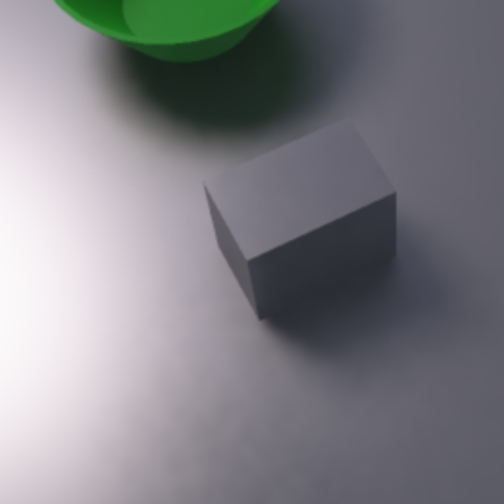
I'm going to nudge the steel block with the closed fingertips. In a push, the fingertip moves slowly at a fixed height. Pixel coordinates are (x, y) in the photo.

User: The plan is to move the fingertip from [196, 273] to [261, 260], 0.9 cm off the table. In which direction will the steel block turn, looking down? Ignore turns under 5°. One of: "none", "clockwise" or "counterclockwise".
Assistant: none
